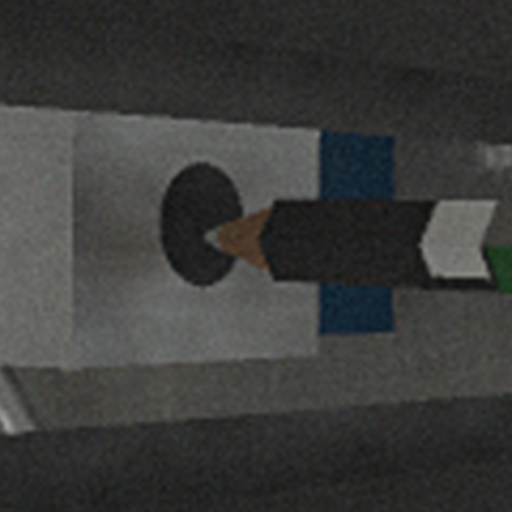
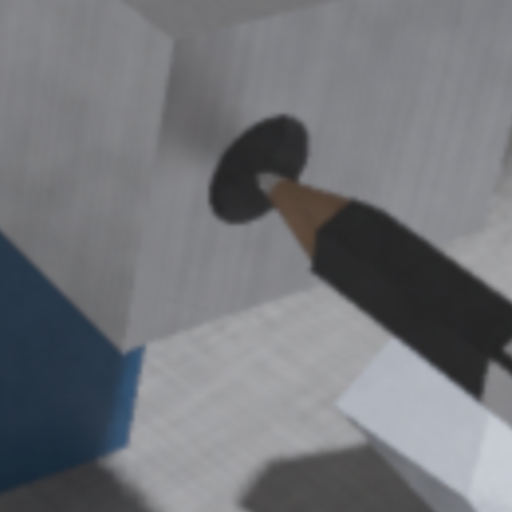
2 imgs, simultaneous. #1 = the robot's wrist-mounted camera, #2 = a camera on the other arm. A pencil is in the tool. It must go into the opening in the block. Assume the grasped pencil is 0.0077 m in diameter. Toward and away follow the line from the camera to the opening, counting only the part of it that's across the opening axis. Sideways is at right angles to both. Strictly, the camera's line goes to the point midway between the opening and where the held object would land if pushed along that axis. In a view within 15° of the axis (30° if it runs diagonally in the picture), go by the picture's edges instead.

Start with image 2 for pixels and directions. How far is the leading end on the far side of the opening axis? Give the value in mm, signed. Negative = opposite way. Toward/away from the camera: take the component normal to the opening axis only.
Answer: -1.1
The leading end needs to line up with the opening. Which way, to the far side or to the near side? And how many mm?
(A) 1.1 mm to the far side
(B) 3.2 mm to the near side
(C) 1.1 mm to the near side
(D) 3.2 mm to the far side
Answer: A
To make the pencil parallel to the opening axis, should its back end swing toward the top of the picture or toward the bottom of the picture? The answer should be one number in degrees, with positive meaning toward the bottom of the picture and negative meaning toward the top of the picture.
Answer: 1.7
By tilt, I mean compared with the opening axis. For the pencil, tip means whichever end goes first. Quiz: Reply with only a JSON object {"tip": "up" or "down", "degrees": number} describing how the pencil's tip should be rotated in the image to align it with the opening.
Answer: {"tip": "up", "degrees": 1.7}
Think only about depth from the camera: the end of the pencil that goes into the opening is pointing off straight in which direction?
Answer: Away from the camera
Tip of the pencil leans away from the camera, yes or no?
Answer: Yes
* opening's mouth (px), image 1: (202, 224)
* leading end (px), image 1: (207, 236)
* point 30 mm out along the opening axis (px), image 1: (475, 219)
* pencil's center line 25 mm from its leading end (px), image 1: (418, 244)
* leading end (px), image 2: (260, 175)
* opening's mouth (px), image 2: (259, 170)
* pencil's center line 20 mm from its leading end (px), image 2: (432, 304)
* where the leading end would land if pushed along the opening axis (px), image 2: (250, 168)
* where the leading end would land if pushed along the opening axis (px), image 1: (198, 237)
